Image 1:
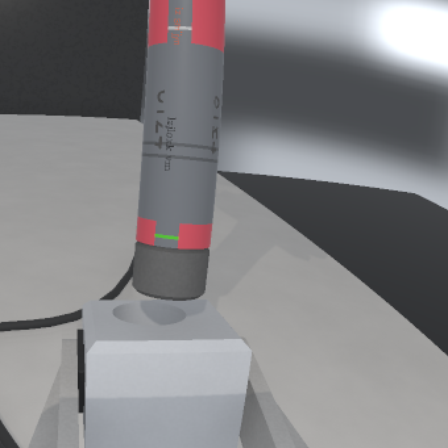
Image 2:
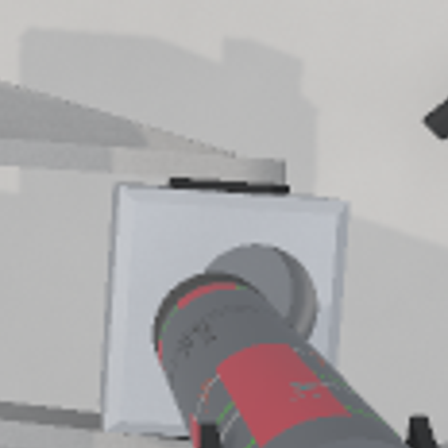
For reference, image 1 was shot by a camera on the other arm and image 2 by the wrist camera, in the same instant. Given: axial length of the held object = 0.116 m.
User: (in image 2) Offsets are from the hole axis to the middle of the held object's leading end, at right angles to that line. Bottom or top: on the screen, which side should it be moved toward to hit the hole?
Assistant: top

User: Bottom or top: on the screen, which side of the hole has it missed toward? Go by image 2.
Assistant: bottom

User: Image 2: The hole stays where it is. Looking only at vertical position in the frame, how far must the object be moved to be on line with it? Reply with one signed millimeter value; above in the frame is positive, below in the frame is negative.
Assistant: +2.6 mm

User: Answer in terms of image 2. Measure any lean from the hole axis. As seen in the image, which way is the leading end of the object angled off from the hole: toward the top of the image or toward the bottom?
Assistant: top

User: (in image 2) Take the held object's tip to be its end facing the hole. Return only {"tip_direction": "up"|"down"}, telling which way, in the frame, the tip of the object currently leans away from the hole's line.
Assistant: {"tip_direction": "up"}

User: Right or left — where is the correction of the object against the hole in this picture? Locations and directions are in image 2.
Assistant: Right

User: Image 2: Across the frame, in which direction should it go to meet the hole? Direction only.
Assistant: right
